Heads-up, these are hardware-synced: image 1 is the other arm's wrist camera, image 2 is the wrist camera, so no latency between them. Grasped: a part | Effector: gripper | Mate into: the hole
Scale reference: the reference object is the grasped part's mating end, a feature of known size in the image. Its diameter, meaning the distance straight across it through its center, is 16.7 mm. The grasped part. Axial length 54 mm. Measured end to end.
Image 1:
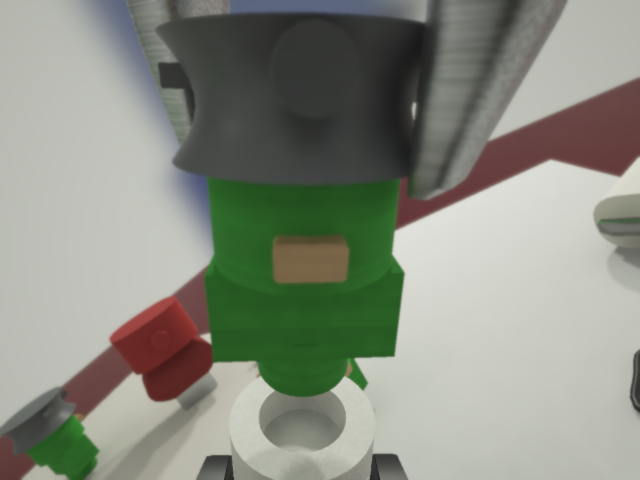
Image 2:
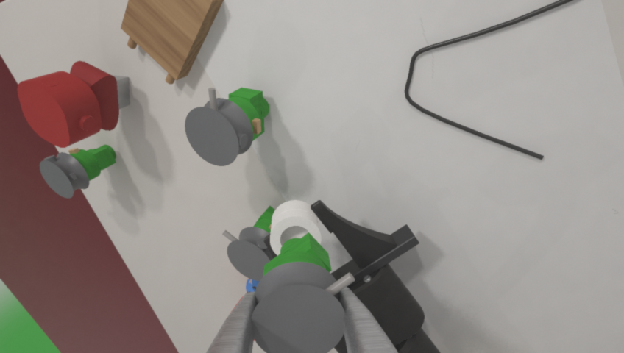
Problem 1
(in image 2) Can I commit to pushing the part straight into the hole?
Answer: Yes. It's lined up and straight, so guide it straight in.
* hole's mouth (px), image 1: (302, 414)
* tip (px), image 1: (302, 365)
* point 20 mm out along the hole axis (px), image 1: (303, 330)
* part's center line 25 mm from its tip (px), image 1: (303, 241)
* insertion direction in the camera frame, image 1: [-0.01, 0.92, 0.39]
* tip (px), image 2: (296, 251)
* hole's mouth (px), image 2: (295, 239)
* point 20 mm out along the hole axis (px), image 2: (296, 259)
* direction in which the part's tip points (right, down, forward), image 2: [-0.06, -0.33, 0.94]
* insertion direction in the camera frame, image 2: [-0.06, -0.33, 0.94]
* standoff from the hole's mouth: 12.2 mm
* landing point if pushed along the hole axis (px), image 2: (295, 239)
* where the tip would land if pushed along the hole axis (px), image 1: (302, 414)
